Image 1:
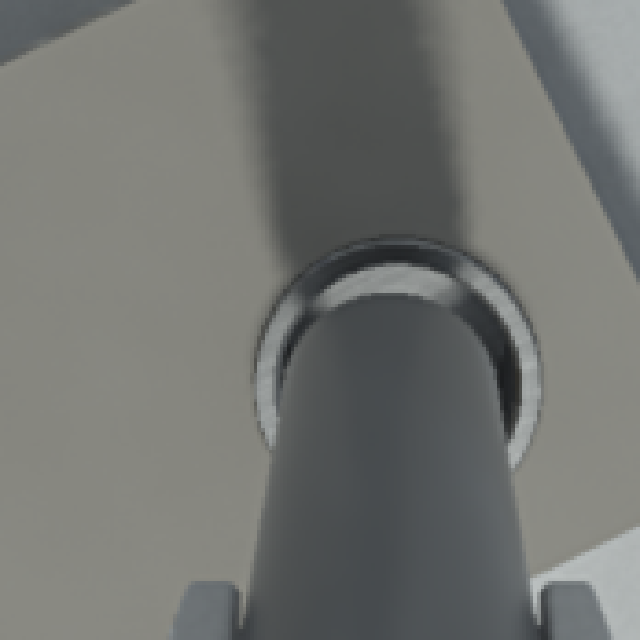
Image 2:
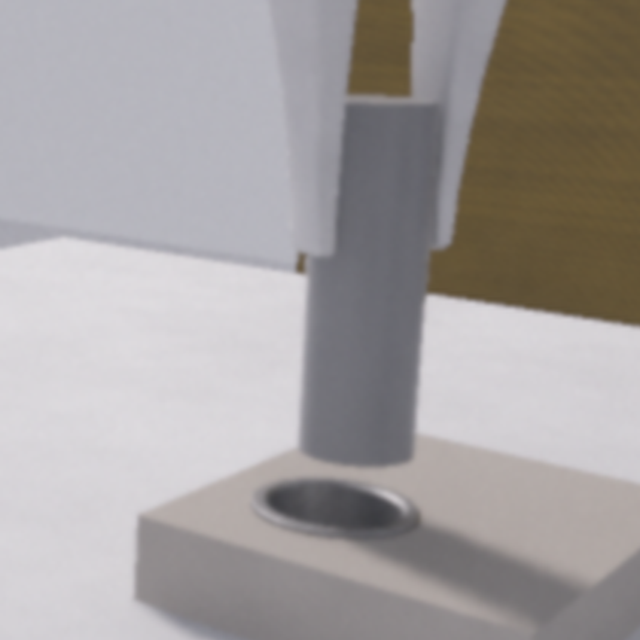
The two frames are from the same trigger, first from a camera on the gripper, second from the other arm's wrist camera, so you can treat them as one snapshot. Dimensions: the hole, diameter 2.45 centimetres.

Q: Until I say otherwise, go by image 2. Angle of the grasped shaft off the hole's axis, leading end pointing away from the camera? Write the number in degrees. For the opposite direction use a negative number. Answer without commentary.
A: -1
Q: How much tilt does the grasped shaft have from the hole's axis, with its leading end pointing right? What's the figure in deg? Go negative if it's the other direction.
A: 1
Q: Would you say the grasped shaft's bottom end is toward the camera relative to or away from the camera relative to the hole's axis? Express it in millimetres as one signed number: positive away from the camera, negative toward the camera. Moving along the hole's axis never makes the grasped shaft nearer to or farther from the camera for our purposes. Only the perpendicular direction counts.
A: -2.4
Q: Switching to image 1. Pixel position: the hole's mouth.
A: (398, 386)
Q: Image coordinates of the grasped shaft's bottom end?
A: (389, 398)
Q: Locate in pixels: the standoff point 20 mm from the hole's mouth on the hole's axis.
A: (398, 485)
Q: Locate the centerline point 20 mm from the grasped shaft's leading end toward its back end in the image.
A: (389, 515)
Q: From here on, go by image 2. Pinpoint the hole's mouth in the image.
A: (335, 503)
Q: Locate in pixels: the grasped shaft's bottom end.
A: (355, 450)
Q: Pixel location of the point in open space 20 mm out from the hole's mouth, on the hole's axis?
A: (343, 396)
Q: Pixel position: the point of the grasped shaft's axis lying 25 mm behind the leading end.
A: (364, 311)
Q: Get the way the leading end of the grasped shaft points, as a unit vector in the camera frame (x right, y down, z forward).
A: [-0.02, 0.98, 0.21]
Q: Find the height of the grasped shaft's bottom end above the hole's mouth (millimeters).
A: 11.0
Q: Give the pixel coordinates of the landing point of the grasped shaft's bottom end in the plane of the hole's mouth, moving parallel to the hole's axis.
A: (350, 509)
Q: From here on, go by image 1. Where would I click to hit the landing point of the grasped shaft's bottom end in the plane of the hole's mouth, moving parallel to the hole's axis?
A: (390, 350)
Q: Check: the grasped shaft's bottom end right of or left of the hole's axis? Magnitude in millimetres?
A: 0.8 mm left
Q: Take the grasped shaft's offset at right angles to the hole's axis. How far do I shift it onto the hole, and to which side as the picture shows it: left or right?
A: 0.8 mm to the right
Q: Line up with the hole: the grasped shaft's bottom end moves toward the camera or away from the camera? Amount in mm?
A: 3.6 mm away
